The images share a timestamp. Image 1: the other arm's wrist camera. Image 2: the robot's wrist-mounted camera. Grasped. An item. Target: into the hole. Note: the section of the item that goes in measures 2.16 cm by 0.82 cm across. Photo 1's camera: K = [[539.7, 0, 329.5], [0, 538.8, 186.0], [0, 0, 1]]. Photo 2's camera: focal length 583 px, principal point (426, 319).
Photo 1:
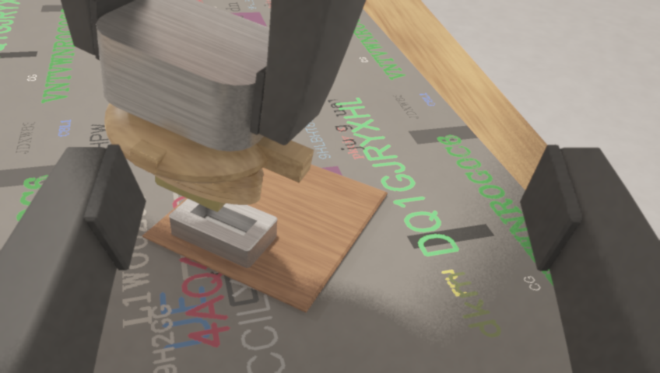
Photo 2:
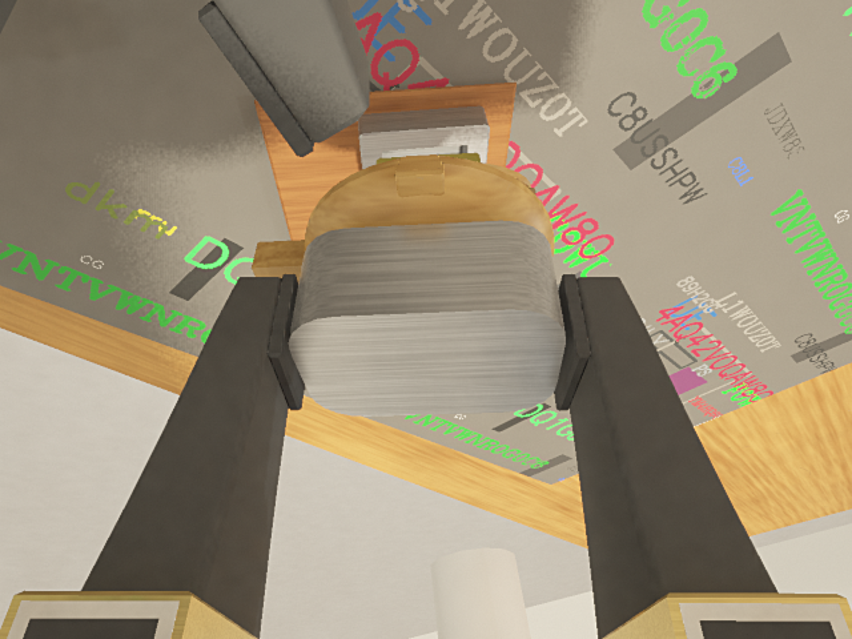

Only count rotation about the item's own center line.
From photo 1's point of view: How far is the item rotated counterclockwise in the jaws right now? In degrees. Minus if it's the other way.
4
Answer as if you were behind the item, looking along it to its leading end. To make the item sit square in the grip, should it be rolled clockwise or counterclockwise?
clockwise
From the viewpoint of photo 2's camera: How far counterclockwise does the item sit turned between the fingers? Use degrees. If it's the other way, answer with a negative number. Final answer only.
4
